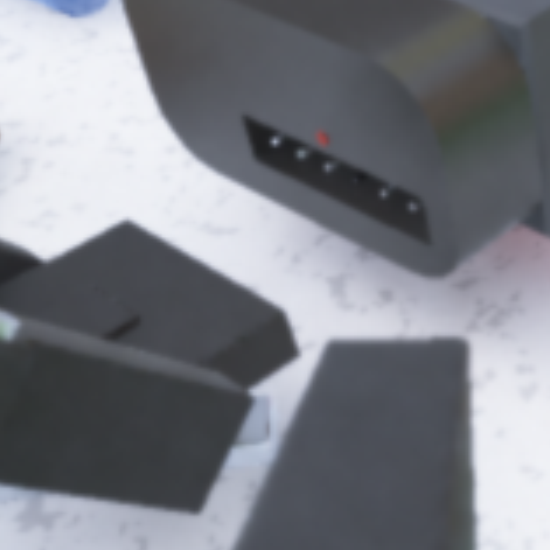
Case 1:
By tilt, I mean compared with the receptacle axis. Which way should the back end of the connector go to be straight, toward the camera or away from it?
Toward the camera, by 3°.
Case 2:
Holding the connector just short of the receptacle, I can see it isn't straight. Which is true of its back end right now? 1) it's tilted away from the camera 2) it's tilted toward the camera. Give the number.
1
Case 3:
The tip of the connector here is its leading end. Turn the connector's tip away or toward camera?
away
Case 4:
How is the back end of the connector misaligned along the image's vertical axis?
Tilted up
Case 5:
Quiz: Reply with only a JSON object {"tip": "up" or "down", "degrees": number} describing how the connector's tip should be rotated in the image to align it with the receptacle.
{"tip": "up", "degrees": 2}
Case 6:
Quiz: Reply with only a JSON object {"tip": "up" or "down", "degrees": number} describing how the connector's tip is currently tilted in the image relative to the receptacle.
{"tip": "down", "degrees": 2}
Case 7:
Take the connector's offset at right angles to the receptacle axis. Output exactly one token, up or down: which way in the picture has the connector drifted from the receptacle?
down
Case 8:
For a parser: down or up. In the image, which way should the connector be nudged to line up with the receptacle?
up
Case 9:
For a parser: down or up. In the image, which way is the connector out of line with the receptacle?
down
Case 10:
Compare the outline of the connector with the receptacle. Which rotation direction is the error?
Counterclockwise
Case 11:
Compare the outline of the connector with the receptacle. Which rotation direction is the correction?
Clockwise
